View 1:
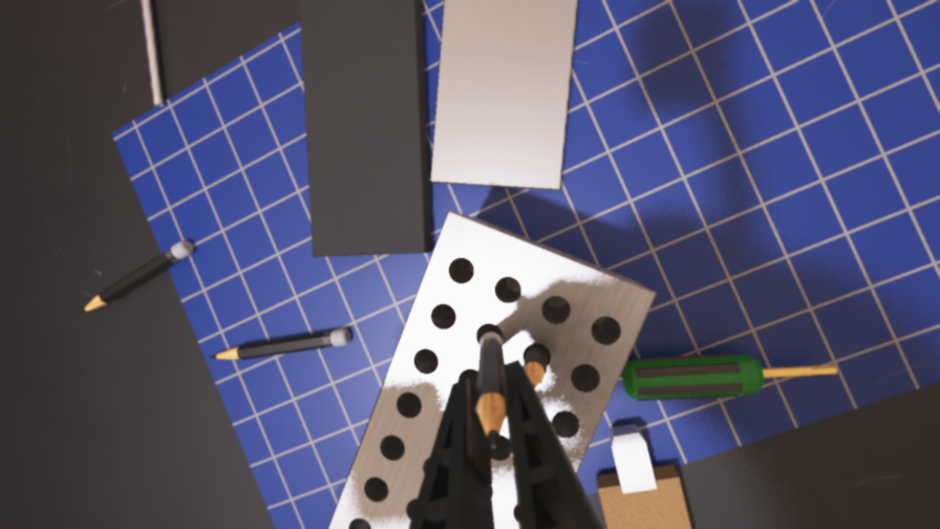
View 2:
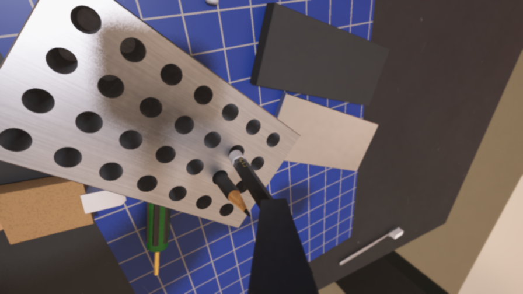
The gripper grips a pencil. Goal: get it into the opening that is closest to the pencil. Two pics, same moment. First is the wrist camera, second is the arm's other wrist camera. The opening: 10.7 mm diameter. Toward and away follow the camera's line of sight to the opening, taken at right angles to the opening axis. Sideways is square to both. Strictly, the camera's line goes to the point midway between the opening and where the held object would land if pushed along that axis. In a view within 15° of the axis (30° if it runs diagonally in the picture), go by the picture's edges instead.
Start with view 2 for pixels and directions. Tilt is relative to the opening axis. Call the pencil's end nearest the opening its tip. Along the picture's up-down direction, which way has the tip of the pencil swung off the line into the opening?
Upward
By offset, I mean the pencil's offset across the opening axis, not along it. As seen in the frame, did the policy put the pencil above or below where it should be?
Below
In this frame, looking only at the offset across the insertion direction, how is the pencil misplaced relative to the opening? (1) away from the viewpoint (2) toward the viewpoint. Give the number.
2
